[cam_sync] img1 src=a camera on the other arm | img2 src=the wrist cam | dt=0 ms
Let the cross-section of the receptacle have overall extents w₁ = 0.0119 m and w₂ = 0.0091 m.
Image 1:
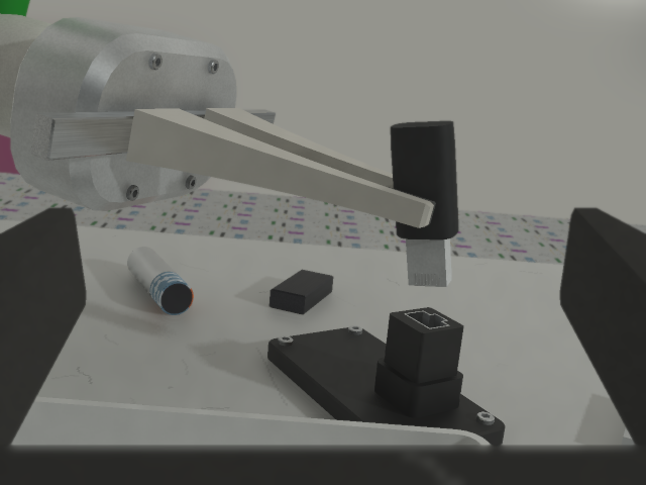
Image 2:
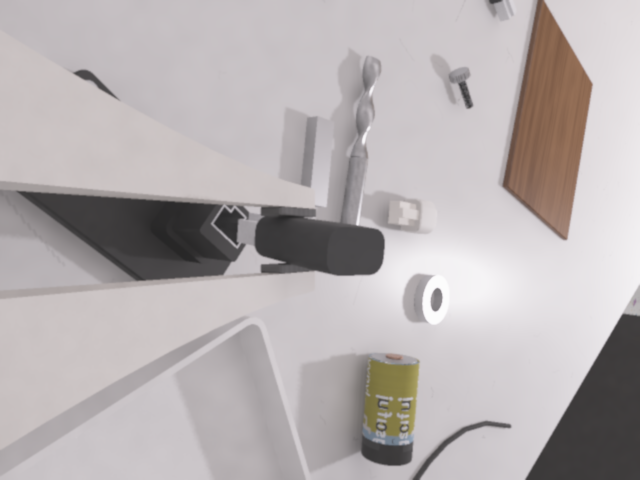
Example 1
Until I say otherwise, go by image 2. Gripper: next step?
Tilt the held Ethernet plug's tail end 4° toward the top of the picture and 9° to the far side, pivoting on its tip. Turn it 37° clockwise, as seen from its tail end. Move the held Ethernet plug 0.9 mm toward the top of the picture. Then push it straight in.

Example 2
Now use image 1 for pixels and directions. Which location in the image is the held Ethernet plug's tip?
(430, 282)

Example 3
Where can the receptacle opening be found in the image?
(426, 319)

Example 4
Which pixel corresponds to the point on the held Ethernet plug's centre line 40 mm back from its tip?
(423, 150)

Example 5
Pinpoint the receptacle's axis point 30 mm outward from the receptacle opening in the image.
(438, 224)

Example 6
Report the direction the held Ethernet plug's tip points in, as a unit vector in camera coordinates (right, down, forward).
[0.09, 0.96, 0.26]

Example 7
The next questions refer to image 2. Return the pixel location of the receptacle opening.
(230, 226)

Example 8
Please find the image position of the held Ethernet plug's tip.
(254, 231)

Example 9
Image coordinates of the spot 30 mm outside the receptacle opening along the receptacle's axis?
(296, 230)

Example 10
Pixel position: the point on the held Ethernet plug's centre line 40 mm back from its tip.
(337, 247)

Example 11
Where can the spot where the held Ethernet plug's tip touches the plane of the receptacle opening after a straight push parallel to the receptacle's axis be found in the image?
(230, 229)

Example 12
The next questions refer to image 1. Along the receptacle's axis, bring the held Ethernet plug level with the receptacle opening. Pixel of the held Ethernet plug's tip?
(425, 320)
